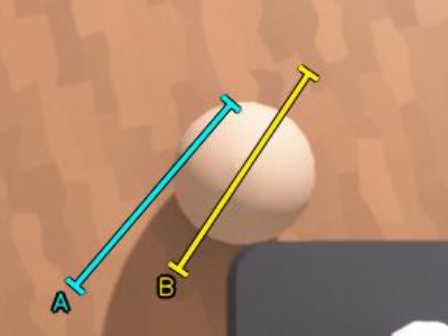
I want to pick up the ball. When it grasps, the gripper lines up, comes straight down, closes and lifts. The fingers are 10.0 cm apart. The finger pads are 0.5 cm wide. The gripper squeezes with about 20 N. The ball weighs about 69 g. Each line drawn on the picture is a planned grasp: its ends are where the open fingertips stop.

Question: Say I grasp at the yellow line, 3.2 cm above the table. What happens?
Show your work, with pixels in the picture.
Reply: Open fingertips: (178, 269) and (308, 73)
Way in: clear.
The fingers overlap it by 2.9 cm from their tips.
Width at the pads: 5.9 cm
Once gripped, the pads press on it about 10° from head-on.
Weight: about 69 g
Center of mass: (243, 173), 0.0 cm horizontally from the middle of where it's gripped
The pads can hold that.
Answer: It's held firmly, and lifts cleanly.
